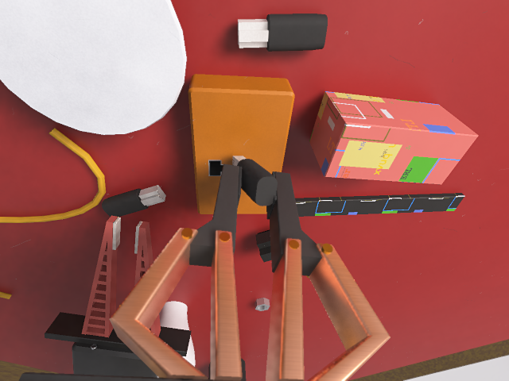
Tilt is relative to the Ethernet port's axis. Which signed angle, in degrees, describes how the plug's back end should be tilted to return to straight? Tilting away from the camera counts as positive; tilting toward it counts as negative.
+19°
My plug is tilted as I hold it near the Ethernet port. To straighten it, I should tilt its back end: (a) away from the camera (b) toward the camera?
a
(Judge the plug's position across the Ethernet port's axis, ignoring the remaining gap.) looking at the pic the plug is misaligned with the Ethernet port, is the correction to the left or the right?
to the left
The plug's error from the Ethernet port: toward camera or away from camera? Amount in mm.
Toward camera, 6 mm.
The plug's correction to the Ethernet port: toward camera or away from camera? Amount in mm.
Away from camera, 6 mm.
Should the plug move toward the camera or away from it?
away
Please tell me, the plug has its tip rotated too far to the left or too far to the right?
Too far to the left.
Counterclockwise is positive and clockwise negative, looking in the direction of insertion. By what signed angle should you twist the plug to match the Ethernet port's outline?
+6°
